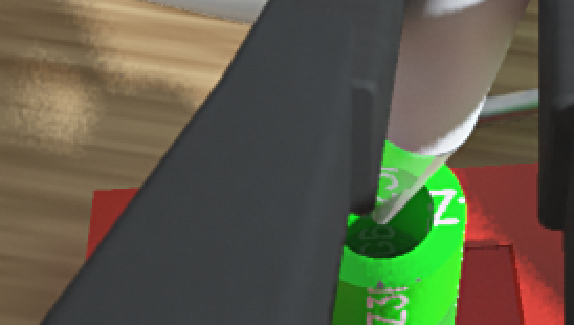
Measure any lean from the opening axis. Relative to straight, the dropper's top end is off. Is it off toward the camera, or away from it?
toward

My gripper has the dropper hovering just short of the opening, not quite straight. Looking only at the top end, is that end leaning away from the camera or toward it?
Toward the camera.

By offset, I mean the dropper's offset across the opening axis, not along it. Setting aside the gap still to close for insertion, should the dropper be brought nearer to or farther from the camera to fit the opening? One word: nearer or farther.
farther

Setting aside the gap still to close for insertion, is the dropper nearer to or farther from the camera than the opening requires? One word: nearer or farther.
nearer

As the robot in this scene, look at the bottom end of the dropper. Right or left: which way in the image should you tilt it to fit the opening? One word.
right

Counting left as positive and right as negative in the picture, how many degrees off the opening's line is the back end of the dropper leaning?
-9°
